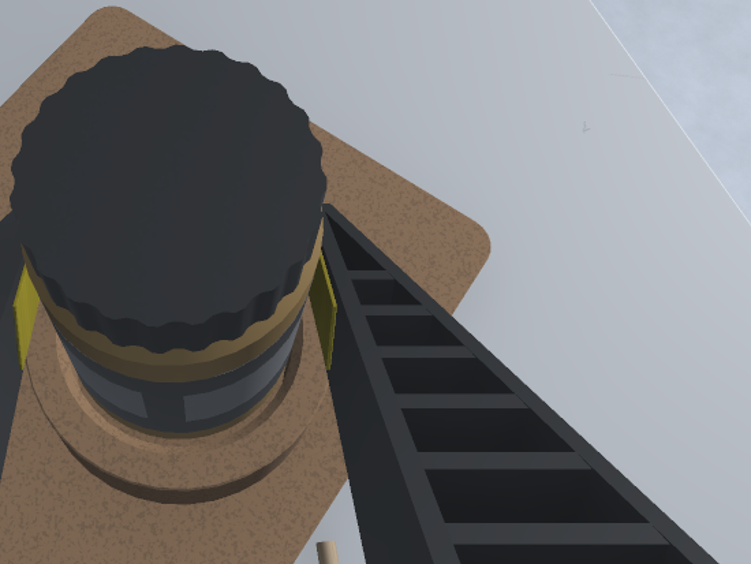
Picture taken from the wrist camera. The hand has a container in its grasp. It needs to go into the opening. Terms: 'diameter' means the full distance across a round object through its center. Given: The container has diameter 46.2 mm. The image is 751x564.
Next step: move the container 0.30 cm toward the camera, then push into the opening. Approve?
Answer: No. That move goes the wrong way. Move the container 0.30 cm away from the camera. Then guide it straight in.

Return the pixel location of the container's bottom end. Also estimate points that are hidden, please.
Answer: (180, 328)

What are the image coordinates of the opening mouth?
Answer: (179, 327)

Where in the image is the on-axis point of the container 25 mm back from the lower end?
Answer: (176, 285)

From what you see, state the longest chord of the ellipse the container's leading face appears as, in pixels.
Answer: 202

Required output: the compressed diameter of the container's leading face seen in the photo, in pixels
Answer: 194

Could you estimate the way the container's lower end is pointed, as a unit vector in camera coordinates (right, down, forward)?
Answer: [0.03, 0.46, 0.89]

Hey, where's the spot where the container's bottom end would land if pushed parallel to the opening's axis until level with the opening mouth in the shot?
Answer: (180, 340)

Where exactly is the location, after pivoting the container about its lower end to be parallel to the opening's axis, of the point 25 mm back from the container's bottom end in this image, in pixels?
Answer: (178, 285)

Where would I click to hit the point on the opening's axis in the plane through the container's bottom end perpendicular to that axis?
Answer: (178, 314)
